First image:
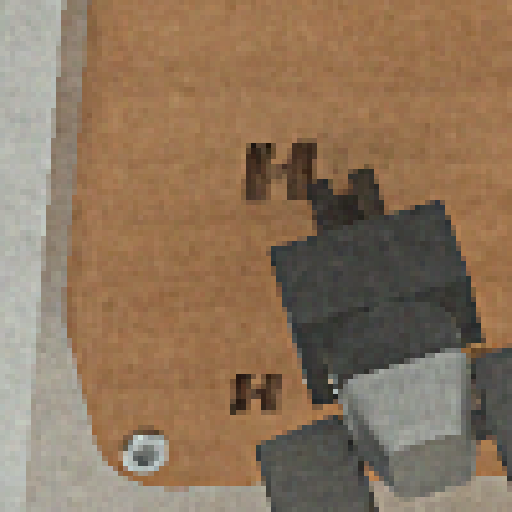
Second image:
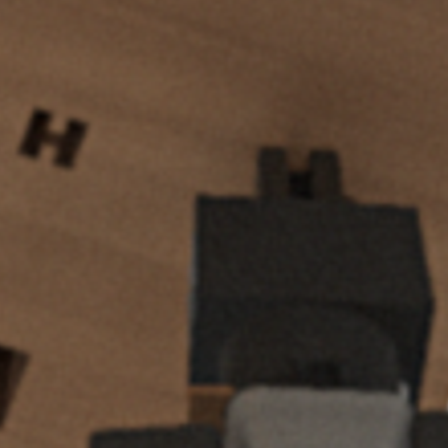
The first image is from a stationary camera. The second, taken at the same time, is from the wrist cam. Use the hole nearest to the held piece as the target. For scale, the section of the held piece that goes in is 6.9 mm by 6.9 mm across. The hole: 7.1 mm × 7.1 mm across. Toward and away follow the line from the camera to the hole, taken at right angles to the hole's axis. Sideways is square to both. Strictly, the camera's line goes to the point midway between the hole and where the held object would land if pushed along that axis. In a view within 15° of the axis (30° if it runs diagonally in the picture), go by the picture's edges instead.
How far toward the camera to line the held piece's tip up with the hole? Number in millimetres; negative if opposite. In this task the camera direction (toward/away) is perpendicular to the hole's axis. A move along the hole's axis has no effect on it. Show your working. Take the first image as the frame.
The first image: tip at (343, 200), hole at (279, 172)
The second image: tip at (294, 180), hole at (350, 232)
Let g be the gap along the axis, d the offset away from the first image's camera, and s the offset to the right in the first image
s ≈ 5.2 mm
In the first image it looks 4.7 mm out along the axis: 0.58 g + 0.81 d - 0.01 s = 4.7
In the second image it looks -5.1 mm out along the axis: 0.55 g - 0.82 d - 0.14 s = -5.1
Solving: g = 0.4 mm, d = 5.6 mm
Answer: 5.6
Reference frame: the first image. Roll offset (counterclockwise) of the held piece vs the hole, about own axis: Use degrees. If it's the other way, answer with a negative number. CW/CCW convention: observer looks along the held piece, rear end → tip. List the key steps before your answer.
Across its tip, its midline runs from (310, 209) to (377, 190)
Matched to the hole, that would run from (310, 201) to (377, 198)
So it's rolled about 17° counterclockwise
Answer: 17
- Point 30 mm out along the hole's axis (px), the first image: (333, 341)
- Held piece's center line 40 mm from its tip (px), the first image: (419, 429)
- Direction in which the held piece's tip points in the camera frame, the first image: [-0.02, -0.62, 0.78]
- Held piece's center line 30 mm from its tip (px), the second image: (312, 396)
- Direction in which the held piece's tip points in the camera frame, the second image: [-0.01, -0.61, 0.79]
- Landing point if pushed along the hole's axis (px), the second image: (294, 177)
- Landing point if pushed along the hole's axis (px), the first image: (343, 198)
